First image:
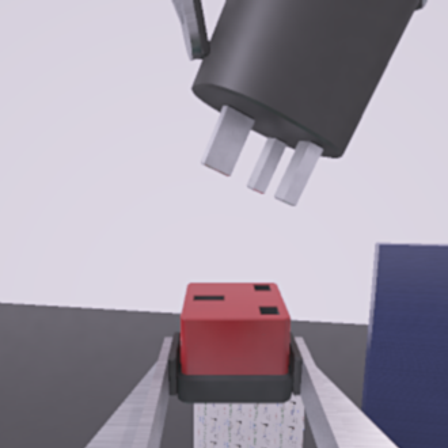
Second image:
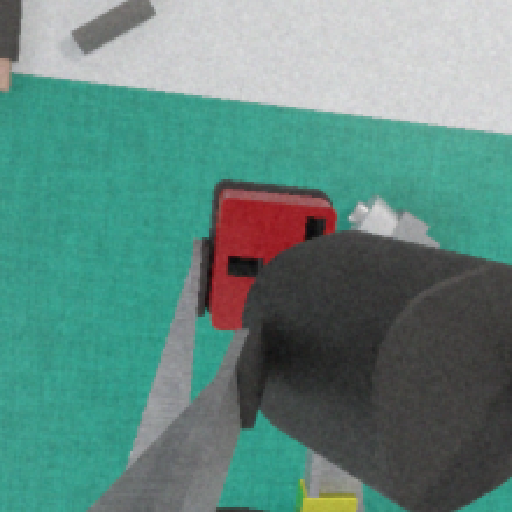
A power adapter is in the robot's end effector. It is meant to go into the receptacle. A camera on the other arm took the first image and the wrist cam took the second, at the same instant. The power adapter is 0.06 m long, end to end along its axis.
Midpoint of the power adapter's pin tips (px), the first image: (239, 182)
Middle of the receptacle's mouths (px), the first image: (233, 298)
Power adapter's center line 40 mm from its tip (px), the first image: (306, 28)
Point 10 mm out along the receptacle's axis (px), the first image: (234, 265)
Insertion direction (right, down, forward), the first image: [0.00, 0.93, 0.36]
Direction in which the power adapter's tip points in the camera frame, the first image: [-0.41, 0.88, 0.26]
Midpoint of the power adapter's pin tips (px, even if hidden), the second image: (290, 316)
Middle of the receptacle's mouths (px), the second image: (274, 269)
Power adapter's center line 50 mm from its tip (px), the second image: (437, 377)
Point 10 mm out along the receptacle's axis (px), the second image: (278, 278)
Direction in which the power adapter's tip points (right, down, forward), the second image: [-0.59, -0.20, 0.78]
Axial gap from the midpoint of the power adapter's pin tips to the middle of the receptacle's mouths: 33.7 mm
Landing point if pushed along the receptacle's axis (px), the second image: (276, 280)
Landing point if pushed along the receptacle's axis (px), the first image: (237, 301)
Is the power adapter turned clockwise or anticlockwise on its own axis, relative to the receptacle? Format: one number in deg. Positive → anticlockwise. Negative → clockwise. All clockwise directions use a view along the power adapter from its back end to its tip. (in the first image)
16
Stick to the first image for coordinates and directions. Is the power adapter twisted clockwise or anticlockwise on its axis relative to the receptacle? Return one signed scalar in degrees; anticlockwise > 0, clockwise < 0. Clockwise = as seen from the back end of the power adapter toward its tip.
16
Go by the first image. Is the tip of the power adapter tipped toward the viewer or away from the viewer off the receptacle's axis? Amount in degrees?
Toward, 6°
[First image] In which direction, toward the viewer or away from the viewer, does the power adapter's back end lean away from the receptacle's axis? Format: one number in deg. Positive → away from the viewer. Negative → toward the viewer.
6
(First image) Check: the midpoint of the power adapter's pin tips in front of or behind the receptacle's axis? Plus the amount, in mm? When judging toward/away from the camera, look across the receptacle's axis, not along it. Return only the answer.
In front, 2.8 mm
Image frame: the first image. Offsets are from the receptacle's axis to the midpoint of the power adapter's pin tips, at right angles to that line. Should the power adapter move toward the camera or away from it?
away
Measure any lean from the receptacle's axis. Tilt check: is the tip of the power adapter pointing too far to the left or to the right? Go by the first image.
left
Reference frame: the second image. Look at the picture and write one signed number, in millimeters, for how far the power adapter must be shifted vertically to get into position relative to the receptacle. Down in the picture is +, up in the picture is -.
-2.9 mm
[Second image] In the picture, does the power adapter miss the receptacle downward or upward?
It misses downward in the picture.
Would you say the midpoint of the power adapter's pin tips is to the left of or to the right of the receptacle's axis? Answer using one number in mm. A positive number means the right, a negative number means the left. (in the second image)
0.5
